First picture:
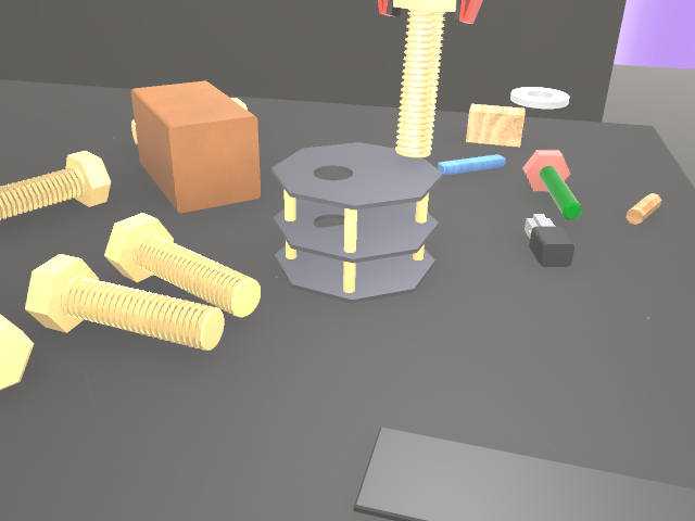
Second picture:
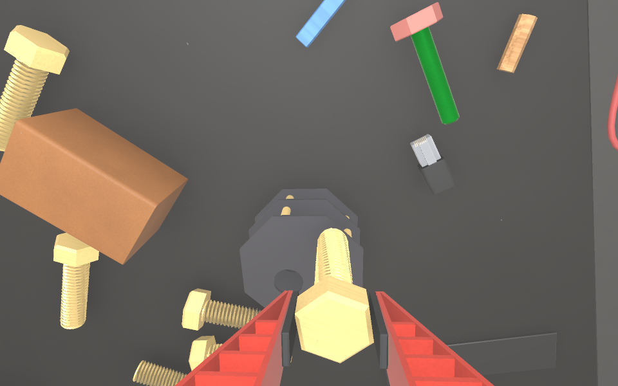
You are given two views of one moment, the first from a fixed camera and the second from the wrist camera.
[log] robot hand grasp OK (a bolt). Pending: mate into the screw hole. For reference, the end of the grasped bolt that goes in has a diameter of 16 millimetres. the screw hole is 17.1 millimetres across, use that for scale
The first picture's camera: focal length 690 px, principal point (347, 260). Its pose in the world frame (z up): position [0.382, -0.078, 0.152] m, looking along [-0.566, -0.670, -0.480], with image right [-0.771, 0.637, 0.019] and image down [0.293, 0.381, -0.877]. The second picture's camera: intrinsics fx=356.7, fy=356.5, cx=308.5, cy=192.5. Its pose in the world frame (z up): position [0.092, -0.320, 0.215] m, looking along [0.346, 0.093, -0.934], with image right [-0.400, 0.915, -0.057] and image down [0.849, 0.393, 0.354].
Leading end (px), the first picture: (413, 153)
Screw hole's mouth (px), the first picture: (333, 172)
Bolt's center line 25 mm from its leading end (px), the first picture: (418, 95)
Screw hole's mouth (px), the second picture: (288, 282)
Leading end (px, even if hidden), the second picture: (332, 241)
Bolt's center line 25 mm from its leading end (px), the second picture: (333, 264)
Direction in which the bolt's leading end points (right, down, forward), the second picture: [0.06, -0.28, 0.96]
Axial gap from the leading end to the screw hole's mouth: 4.1 mm
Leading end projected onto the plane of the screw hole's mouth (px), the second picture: (332, 237)
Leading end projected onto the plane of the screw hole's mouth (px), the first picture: (412, 161)
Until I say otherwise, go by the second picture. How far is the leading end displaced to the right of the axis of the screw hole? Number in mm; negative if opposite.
21.7
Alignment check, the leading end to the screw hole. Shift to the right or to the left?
Left
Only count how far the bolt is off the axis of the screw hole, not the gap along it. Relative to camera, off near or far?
Near
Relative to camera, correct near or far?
Far
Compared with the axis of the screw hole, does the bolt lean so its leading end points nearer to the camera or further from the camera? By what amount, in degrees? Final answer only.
4° further
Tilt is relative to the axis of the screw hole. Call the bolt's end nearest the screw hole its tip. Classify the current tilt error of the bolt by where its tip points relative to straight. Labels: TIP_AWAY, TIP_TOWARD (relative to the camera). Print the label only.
TIP_AWAY
